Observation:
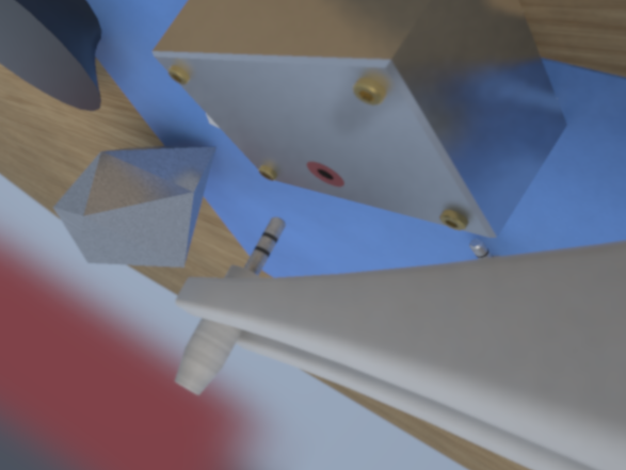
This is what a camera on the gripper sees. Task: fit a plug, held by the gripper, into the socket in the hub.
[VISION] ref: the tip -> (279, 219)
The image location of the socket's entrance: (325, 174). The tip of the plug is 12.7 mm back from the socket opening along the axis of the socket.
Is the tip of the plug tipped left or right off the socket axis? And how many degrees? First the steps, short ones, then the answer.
Tip at (279, 219)
30 mm back along its center line: (212, 342)
If it were straight, that would be at (201, 336)
The difference has a component of 11.5 px right
At about 4.88 px/mm, that's 11.5 / 4.88 = 2.4 mm
Its tail end leans asin(2.4 / 30) = 5° that way, so its tip points left
Answer: Left, 5°
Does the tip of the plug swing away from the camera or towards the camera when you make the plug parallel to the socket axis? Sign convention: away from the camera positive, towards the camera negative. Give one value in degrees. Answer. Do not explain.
-4
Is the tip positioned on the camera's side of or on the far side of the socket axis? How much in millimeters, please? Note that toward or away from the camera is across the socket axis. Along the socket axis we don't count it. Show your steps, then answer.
Tip at (279, 219), socket at (325, 174)
Gap along the axis ≈ 12.7 mm
Pushed straight in, it lands at (311, 171)
Its miss has a component of 4.6 px away from the camera
Scale that way ≈ 1.61 px/mm
Offset = 4.6 / 1.61 = 2.9 mm
Answer: Far side, 2.9 mm
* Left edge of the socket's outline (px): (317, 169)
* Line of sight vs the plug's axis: 71°
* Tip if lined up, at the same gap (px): (292, 223)
